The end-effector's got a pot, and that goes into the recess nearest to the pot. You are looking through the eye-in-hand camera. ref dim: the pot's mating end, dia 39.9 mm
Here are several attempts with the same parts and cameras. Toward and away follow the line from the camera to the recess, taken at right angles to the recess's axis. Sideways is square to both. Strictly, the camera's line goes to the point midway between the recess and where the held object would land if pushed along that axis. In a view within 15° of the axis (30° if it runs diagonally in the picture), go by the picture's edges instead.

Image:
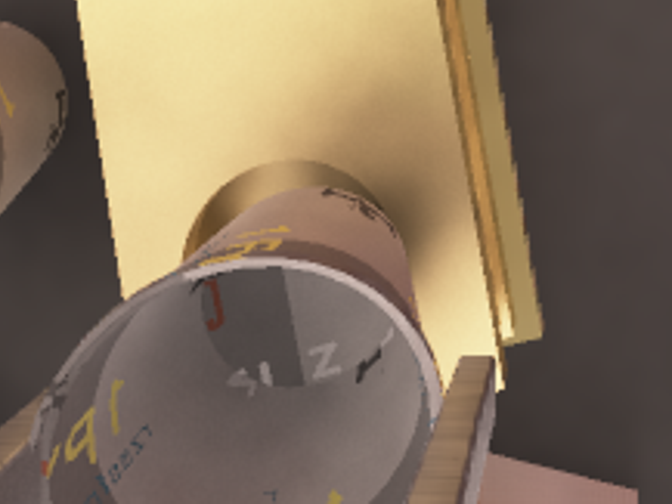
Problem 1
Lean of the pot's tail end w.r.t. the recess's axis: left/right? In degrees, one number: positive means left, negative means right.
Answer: -7

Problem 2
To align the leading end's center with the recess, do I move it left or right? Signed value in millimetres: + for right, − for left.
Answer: -4.7

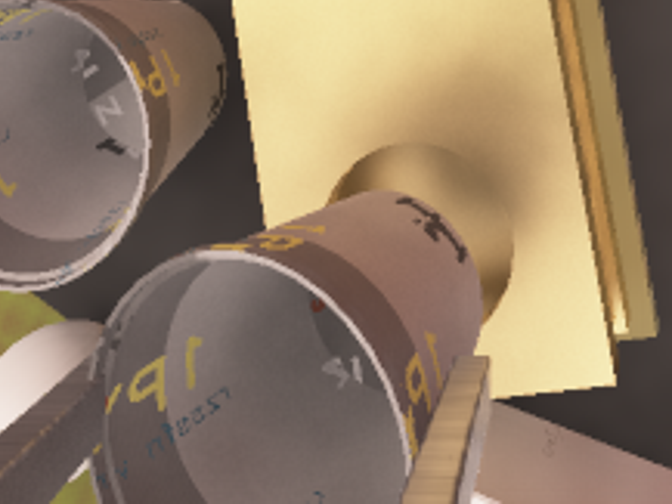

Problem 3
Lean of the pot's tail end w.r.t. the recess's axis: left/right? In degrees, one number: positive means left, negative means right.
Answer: 7

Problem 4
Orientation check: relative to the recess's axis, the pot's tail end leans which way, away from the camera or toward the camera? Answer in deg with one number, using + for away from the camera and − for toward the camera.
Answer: 6

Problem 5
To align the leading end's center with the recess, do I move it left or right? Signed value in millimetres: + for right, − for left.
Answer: -1.6

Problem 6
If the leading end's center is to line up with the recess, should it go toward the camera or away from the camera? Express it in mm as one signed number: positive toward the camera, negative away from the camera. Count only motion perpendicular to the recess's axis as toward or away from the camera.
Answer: 2.2

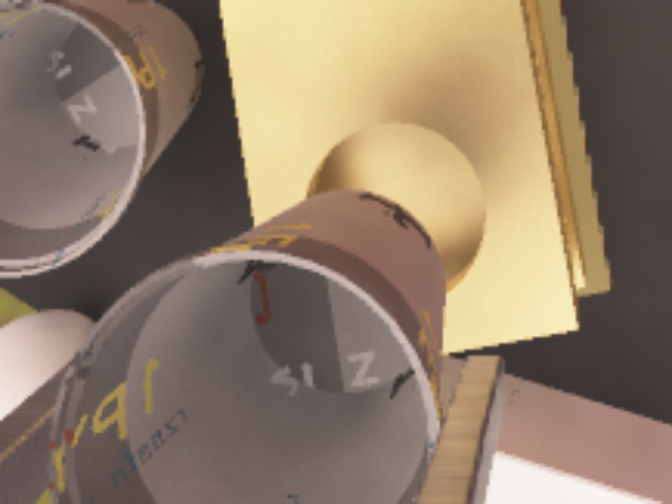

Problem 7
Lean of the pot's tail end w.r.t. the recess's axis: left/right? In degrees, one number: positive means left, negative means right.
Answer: 0

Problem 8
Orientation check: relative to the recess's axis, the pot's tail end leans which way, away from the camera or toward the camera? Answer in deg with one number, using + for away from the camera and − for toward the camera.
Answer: 0

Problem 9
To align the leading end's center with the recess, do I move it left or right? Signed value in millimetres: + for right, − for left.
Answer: 0.0

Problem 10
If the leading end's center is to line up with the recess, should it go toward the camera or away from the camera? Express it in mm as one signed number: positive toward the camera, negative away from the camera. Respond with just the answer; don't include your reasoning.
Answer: 0.0

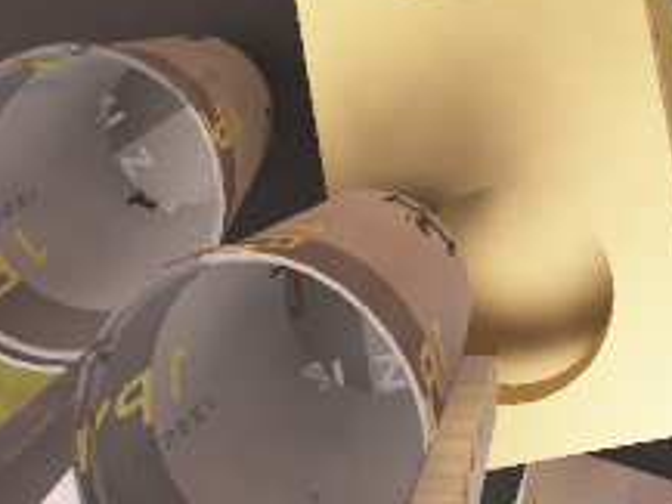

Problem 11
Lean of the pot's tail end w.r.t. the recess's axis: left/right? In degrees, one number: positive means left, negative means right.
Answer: 7

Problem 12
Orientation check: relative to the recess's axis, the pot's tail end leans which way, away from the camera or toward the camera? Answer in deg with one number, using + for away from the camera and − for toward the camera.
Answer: 3

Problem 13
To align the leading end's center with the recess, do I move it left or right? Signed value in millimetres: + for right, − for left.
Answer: 24.5

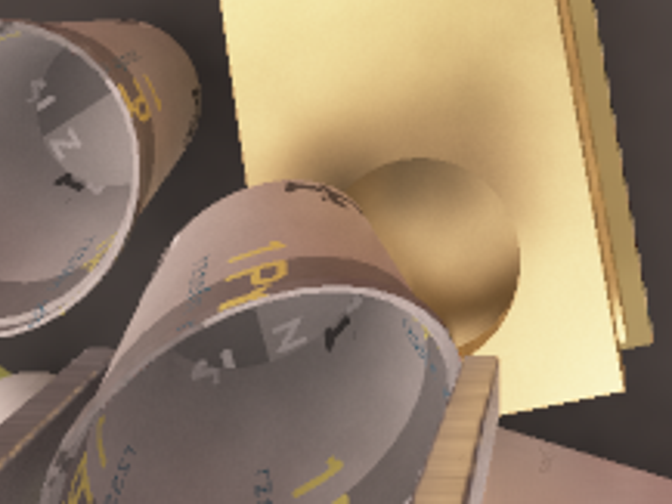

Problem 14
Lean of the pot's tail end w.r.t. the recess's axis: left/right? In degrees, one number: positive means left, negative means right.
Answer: -29

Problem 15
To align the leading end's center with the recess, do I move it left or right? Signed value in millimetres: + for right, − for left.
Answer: 24.5

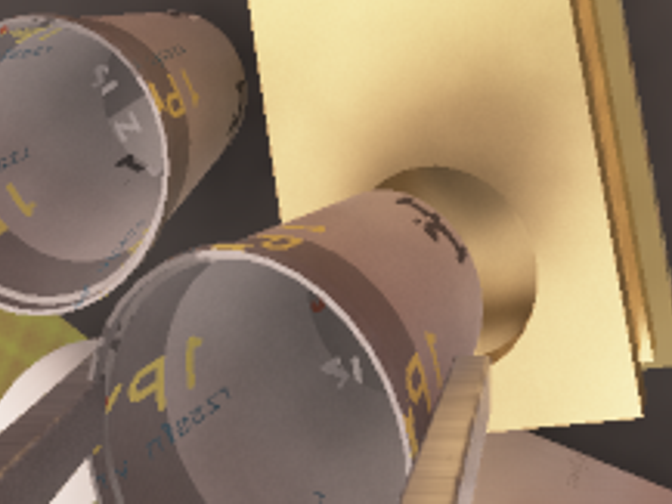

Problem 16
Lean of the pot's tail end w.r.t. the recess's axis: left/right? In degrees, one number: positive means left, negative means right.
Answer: 6

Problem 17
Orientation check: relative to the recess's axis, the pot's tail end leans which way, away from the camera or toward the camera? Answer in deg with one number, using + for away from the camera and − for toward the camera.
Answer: 5

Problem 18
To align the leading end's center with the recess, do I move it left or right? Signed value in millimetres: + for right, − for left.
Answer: 5.1
